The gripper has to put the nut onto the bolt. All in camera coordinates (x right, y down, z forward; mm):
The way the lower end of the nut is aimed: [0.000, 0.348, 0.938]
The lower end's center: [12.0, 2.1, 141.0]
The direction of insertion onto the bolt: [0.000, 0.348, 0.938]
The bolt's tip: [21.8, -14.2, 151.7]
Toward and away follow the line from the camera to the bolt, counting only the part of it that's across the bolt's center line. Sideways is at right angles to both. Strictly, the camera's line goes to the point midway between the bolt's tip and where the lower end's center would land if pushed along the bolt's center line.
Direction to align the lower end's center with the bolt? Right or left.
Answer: Right

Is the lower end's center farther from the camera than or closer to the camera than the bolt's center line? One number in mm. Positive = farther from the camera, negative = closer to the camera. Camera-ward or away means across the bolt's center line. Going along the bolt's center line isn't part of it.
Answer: -21.0

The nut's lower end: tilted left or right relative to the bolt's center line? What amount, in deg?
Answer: 0°
